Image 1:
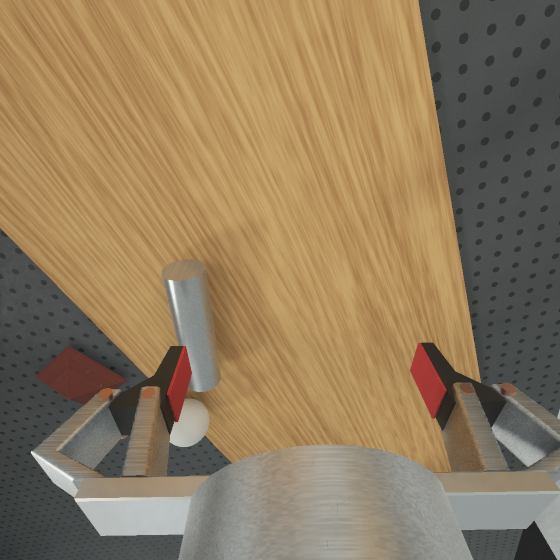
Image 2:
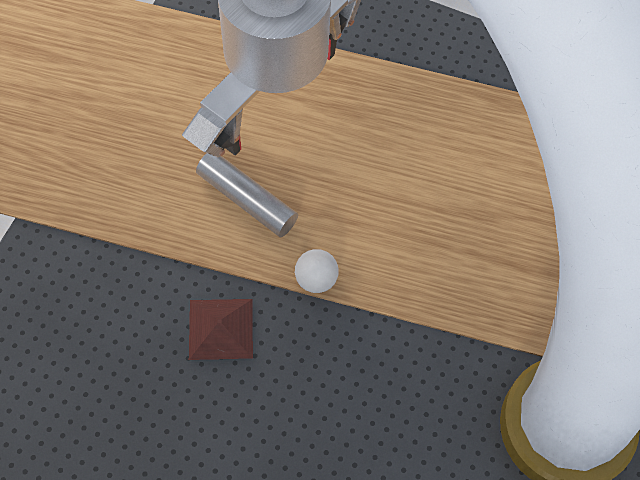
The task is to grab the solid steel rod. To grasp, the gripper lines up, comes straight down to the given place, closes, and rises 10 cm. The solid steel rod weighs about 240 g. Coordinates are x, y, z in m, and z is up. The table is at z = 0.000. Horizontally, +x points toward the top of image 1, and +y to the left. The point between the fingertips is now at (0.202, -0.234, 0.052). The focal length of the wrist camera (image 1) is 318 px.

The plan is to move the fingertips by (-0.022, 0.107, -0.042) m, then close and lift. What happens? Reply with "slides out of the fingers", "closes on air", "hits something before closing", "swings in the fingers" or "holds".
hits something before closing

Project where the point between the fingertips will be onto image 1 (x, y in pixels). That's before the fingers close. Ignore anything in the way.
(113, 333)

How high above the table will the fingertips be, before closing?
0.010 m

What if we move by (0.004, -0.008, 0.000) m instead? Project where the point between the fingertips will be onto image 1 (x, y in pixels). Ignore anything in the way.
(319, 352)

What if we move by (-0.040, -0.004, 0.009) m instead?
(308, 431)

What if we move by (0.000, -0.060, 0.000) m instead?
(436, 357)

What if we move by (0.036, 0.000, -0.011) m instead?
(303, 275)

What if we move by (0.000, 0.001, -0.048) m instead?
(294, 295)

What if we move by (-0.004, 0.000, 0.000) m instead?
(301, 364)

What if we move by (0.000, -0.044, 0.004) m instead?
(404, 364)

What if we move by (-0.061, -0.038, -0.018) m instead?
(359, 409)
